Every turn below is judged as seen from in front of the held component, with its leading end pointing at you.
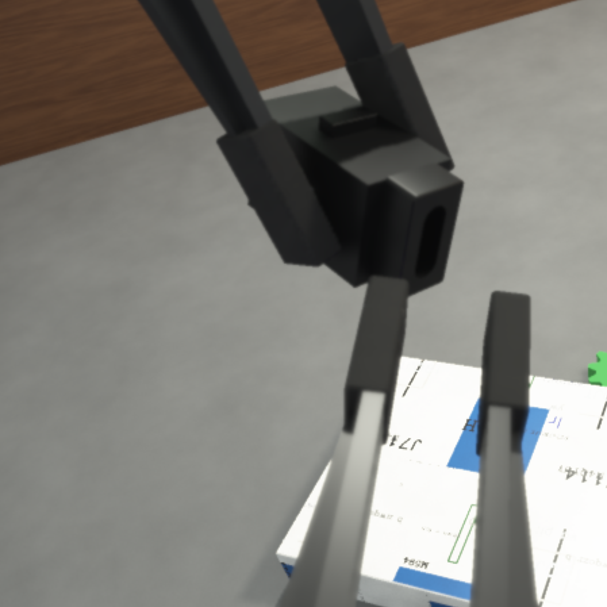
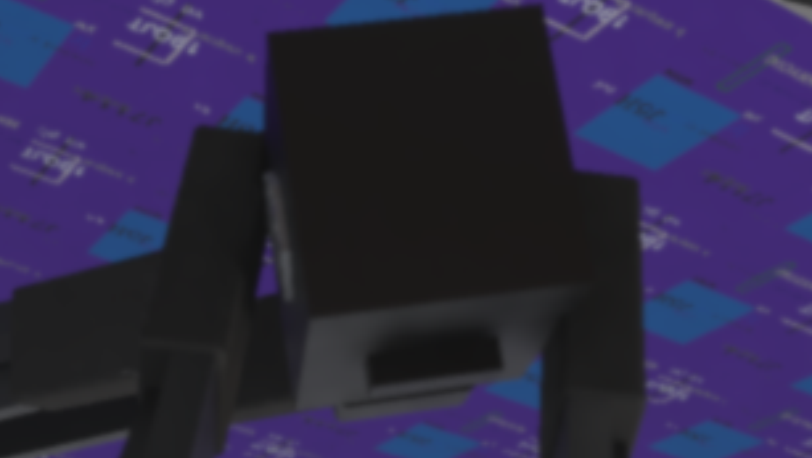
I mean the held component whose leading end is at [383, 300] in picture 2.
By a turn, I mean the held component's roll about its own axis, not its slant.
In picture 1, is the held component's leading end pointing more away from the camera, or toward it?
toward
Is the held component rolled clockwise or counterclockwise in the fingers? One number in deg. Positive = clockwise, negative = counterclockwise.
16
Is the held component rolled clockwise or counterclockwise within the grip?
clockwise
